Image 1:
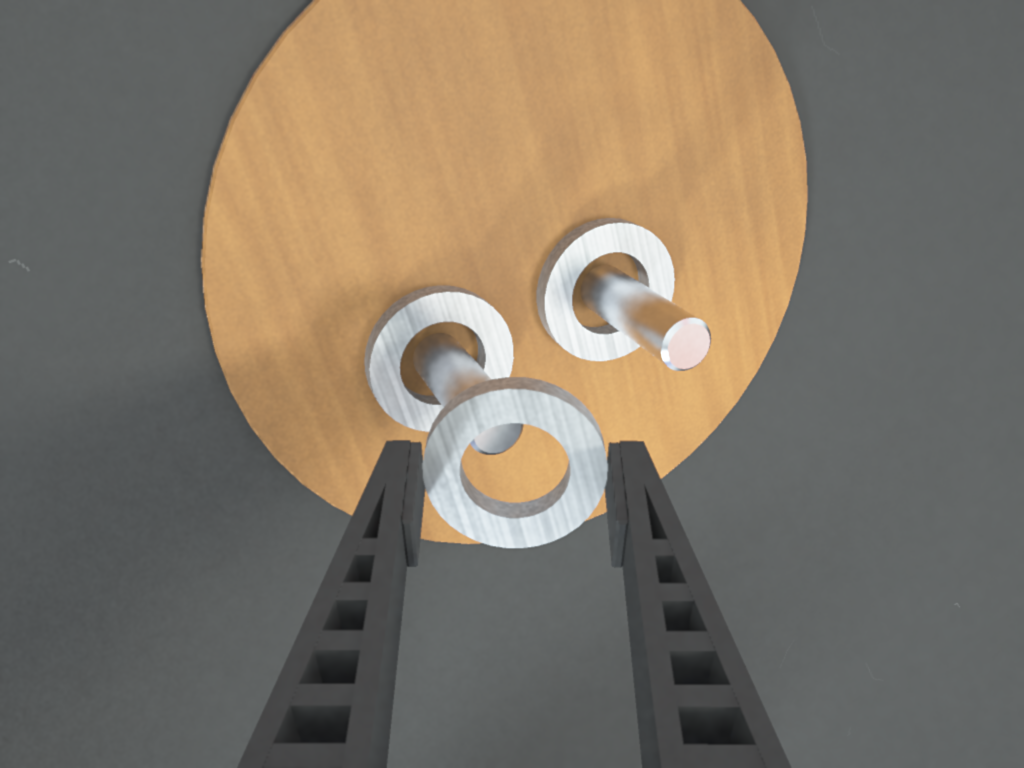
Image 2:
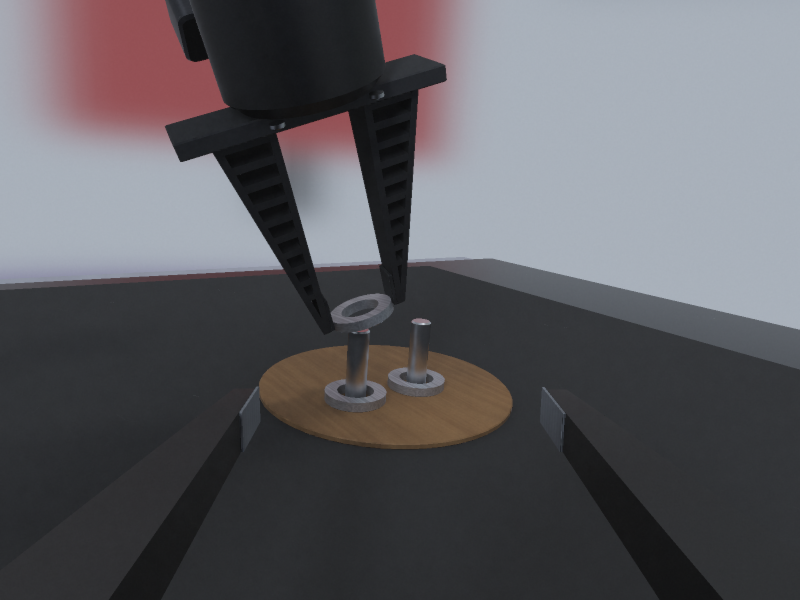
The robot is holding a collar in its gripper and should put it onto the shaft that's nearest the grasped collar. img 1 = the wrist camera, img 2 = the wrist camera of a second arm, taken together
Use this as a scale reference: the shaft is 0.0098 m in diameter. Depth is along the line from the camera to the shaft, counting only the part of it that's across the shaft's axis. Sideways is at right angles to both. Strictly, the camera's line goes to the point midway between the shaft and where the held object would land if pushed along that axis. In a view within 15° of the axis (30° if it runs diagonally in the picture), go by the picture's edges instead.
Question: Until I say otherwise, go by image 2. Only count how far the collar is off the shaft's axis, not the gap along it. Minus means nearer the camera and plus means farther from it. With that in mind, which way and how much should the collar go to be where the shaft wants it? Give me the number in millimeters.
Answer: +2 mm

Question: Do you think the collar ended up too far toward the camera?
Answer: Yes

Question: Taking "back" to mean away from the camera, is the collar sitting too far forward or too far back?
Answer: too far forward

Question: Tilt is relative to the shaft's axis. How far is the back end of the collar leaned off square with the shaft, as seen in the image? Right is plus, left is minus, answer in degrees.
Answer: -20°

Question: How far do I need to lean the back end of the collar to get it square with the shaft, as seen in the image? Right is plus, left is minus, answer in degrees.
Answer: 20°

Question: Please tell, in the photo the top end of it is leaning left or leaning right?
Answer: left

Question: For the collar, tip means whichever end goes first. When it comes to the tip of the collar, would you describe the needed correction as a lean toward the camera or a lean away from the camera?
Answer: Toward

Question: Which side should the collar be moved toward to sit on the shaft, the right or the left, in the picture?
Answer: left

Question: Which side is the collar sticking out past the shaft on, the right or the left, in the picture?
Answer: right
